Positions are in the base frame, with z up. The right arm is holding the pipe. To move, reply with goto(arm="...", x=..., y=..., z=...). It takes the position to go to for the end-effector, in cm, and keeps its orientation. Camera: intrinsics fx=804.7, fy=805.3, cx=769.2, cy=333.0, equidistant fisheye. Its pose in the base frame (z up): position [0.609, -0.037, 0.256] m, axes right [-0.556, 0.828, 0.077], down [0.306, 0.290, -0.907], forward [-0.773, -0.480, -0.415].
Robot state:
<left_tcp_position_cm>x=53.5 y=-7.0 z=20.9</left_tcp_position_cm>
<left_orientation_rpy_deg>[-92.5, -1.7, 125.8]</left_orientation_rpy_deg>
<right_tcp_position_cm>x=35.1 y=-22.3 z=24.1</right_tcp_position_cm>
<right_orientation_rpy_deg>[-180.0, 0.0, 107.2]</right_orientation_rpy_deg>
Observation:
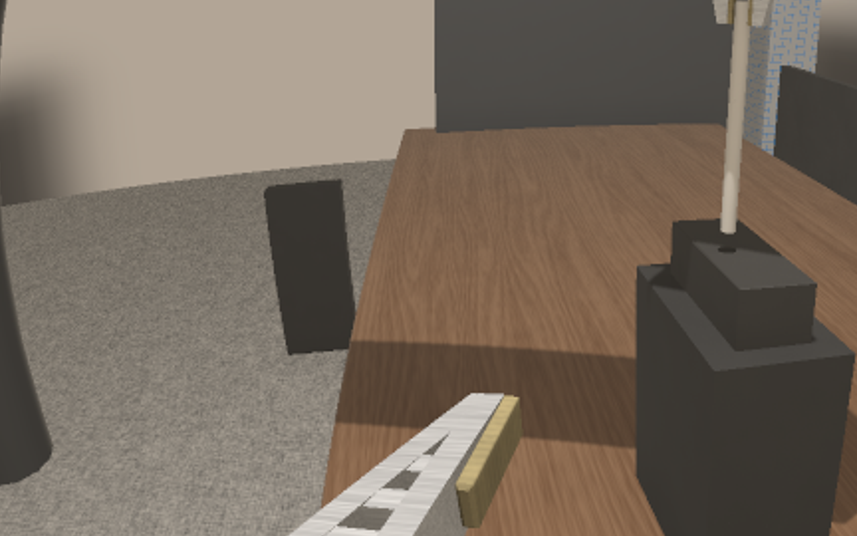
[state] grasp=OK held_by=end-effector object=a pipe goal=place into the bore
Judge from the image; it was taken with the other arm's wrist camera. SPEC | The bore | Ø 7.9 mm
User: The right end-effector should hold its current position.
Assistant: goto(arm="right", x=35.1, y=-22.3, z=24.1)
